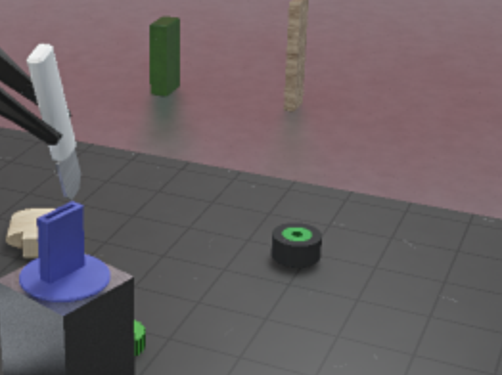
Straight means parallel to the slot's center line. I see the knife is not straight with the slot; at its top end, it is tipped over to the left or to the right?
It is tipped to the left.
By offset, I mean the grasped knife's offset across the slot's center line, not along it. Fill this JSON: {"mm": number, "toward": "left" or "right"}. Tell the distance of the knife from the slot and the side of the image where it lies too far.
{"mm": 10, "toward": "right"}
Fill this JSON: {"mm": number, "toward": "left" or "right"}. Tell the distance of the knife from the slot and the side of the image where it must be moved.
{"mm": 10, "toward": "left"}
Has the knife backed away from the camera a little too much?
Yes
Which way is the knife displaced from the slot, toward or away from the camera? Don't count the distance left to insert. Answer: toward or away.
away
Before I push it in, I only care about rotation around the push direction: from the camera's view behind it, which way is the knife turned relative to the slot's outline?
Counterclockwise
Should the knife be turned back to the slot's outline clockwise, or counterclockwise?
clockwise
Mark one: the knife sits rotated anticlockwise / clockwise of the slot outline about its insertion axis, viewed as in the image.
anticlockwise
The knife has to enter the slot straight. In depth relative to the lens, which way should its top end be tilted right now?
Away from the lens
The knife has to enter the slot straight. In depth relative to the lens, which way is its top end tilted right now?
Toward the lens
